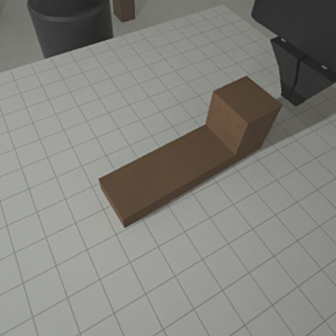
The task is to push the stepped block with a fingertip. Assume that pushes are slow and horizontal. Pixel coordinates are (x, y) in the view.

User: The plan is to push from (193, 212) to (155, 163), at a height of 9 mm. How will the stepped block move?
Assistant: It slides, and turns clockwise by about 30° (seen from above).
